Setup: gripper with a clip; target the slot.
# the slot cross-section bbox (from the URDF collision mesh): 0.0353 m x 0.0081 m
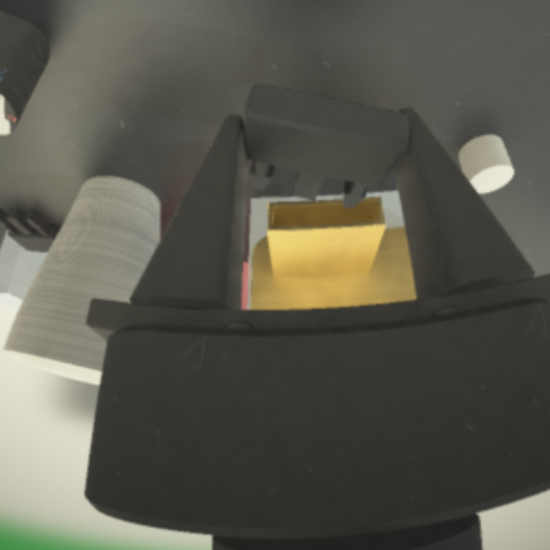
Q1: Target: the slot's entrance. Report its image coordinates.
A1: (326, 213)

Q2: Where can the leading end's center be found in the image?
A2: (305, 188)

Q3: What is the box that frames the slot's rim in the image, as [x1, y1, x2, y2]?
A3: [272, 200, 380, 226]

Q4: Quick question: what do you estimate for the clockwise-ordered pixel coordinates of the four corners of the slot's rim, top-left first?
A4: (272, 205), (377, 200), (380, 221), (272, 226)

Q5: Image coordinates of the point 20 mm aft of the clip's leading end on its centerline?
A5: (315, 158)

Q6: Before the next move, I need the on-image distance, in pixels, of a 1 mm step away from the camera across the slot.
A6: 2.6

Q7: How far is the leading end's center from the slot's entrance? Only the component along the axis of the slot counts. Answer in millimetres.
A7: 13.5 mm

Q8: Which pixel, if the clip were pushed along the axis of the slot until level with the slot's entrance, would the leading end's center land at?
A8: (305, 209)

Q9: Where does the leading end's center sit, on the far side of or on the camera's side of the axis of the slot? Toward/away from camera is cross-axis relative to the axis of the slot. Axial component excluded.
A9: Far side

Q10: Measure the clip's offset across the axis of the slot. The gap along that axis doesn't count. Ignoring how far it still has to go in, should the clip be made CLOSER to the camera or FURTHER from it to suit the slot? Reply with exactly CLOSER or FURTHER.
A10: CLOSER

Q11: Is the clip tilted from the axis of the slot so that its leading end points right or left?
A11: Left

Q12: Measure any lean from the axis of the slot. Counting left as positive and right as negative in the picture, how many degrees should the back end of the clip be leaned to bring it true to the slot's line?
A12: 7.9°

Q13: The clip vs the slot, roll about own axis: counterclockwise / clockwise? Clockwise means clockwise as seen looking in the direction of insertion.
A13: Clockwise

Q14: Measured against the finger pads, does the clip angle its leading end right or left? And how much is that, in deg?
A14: 7.2° left

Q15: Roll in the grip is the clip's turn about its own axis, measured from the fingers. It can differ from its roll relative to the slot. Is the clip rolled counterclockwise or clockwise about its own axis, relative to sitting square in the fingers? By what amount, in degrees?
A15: 12.3° clockwise

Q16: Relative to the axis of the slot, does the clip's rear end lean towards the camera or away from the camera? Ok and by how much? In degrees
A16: 7.3° towards

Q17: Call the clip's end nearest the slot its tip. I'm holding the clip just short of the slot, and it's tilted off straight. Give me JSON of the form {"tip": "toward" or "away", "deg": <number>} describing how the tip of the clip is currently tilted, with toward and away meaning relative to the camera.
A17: {"tip": "away", "deg": 7.3}
